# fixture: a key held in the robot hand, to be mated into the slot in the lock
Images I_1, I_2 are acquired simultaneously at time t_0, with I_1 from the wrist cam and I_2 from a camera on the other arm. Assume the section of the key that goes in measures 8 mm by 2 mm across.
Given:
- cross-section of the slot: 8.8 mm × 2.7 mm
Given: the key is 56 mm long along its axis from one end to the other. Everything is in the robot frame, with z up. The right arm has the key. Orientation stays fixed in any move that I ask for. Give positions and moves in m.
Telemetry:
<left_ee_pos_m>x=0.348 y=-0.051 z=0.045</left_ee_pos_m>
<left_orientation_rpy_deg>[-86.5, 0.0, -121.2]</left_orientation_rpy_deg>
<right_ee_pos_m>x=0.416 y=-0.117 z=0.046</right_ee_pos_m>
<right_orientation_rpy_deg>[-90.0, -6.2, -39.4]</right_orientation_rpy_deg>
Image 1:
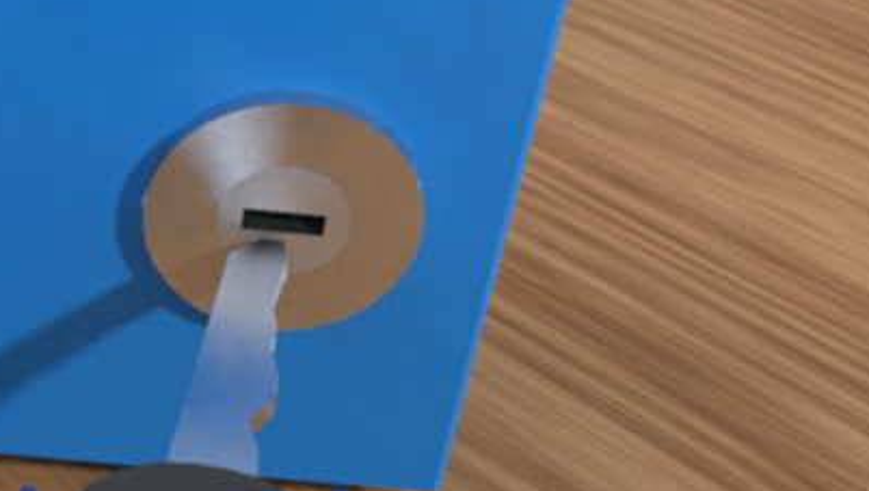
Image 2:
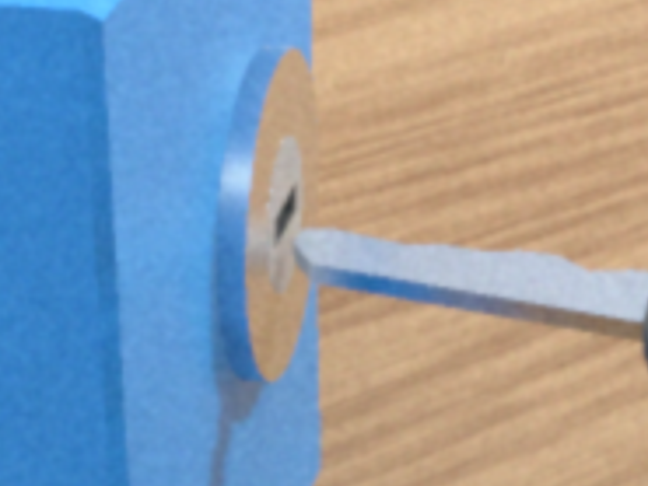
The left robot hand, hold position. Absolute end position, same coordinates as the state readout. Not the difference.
x=0.348 y=-0.051 z=0.045
